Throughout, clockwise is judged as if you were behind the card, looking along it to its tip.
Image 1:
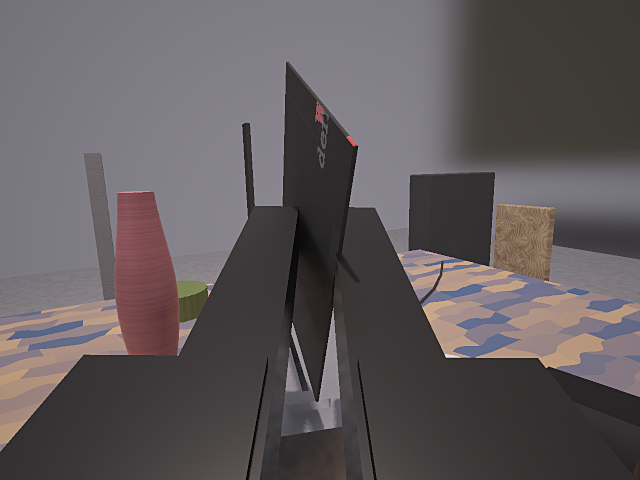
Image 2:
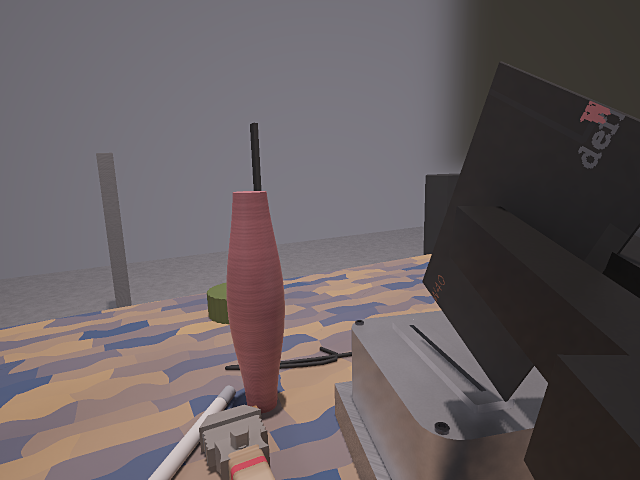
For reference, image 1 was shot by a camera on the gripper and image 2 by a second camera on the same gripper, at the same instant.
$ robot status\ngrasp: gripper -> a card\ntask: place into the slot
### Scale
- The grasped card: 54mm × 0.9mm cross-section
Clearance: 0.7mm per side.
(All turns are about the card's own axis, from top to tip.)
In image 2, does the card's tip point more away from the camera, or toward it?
Away
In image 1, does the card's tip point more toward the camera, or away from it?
Away
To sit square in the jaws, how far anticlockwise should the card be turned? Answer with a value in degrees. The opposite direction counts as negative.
-16
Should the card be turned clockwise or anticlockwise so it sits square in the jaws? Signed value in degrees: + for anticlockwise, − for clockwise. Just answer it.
-16
